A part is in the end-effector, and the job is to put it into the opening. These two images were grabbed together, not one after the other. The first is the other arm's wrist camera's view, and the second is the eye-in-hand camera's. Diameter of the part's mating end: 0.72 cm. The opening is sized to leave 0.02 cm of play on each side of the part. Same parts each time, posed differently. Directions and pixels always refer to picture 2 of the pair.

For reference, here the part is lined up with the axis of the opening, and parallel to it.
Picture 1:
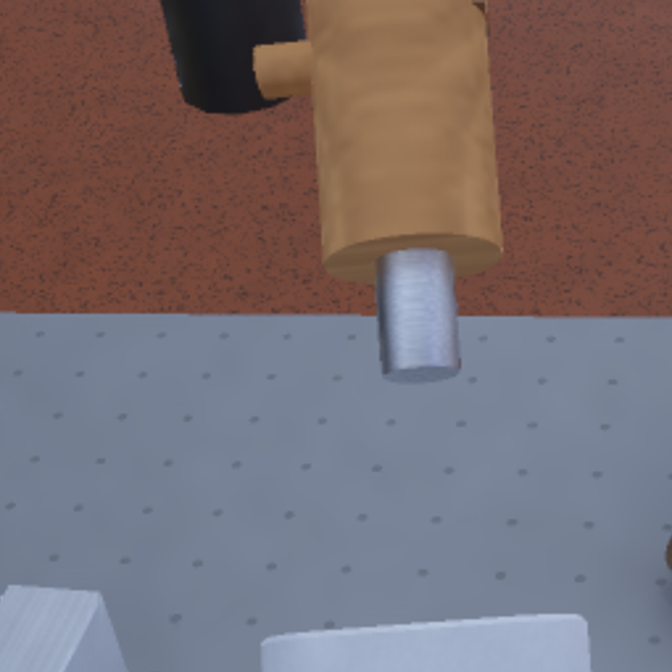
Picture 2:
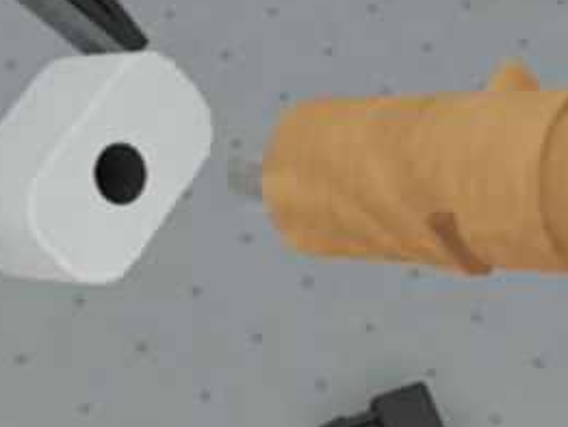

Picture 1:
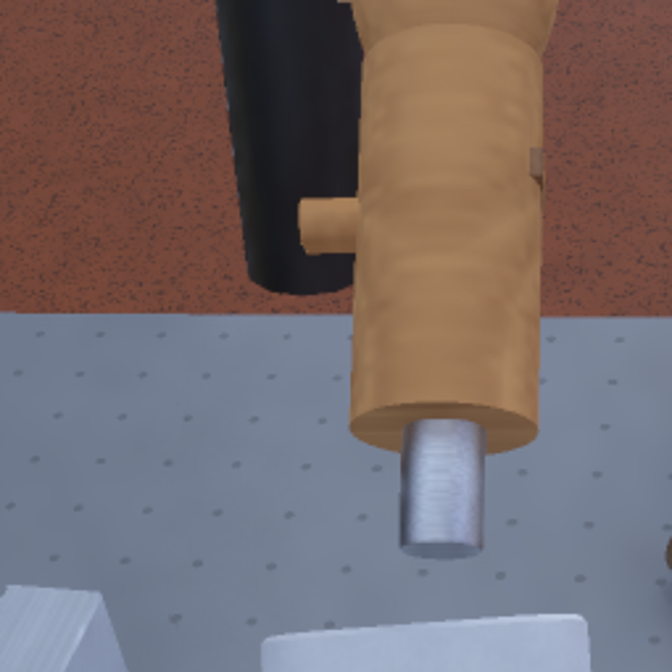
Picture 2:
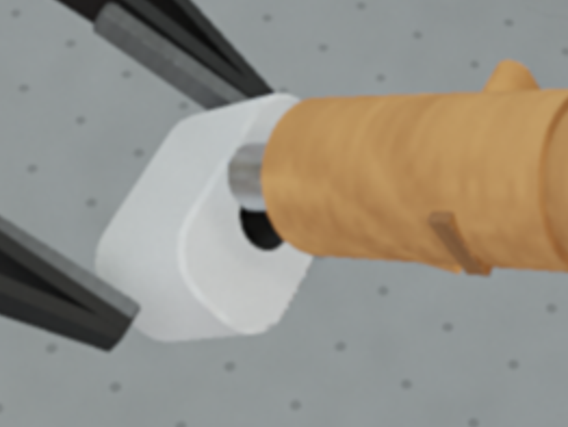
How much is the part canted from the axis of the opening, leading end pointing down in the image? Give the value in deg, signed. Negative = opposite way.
-8

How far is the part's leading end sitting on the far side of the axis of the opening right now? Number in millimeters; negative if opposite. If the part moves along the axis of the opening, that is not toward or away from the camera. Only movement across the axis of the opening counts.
-6

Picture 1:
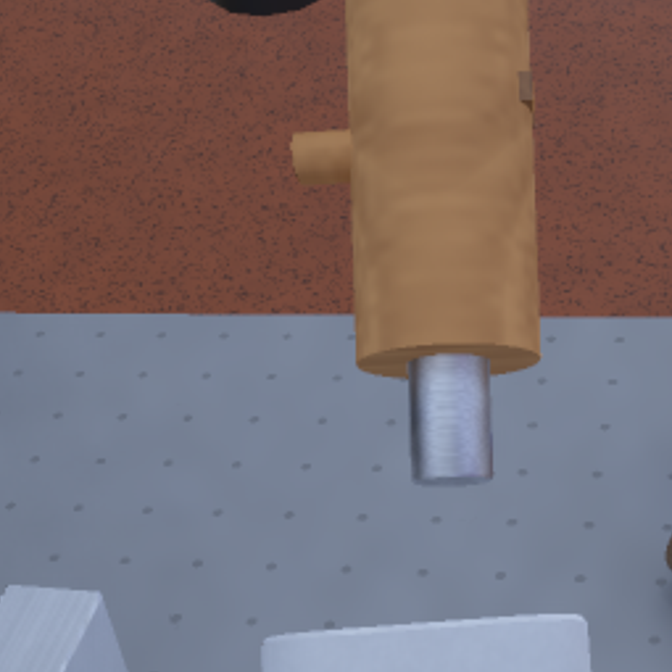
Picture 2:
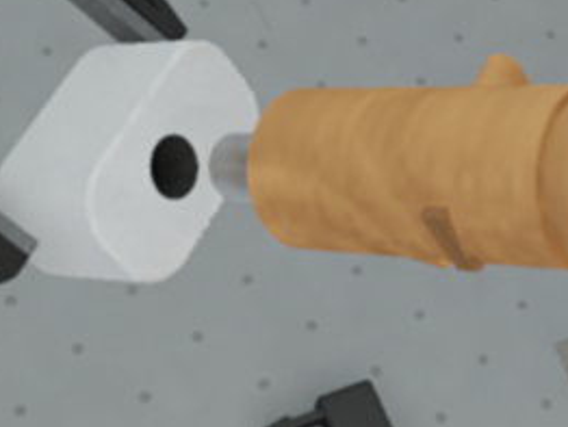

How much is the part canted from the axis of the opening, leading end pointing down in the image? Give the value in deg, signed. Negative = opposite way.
-1

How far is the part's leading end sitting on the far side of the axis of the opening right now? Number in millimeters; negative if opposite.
-4

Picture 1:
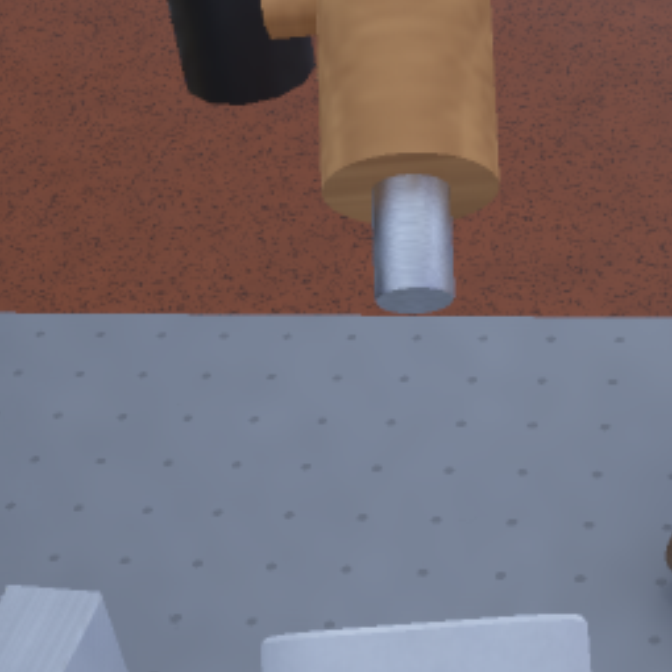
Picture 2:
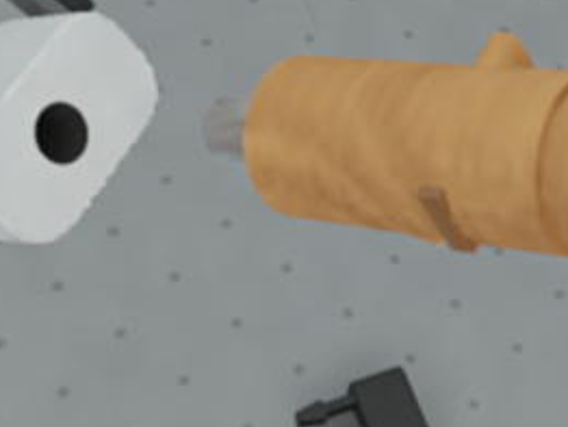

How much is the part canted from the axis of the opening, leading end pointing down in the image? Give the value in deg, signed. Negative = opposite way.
-5

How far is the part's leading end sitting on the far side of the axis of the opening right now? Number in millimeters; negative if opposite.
0

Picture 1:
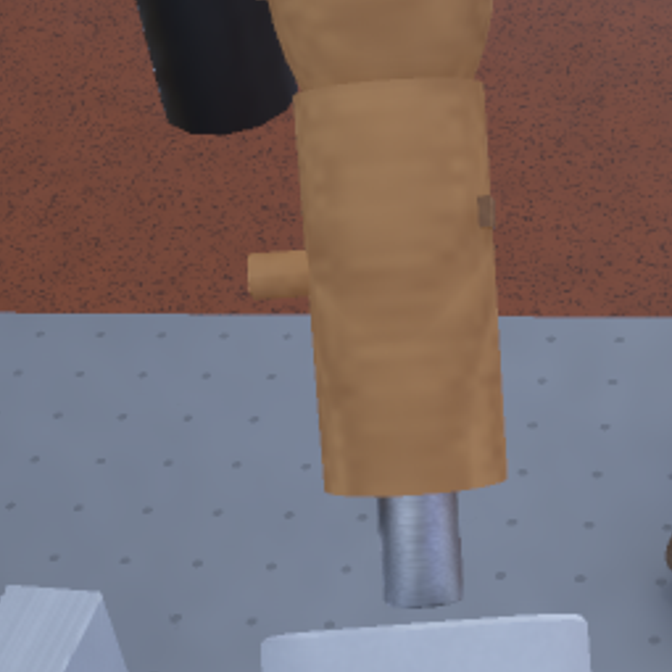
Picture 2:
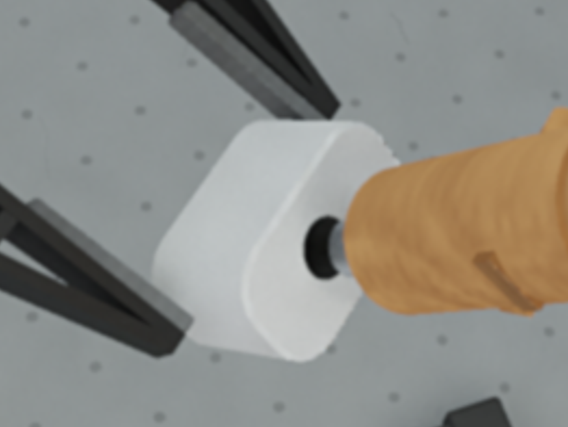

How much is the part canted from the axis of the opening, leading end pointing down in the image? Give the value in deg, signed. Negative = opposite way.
8

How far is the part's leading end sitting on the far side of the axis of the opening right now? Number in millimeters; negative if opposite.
2
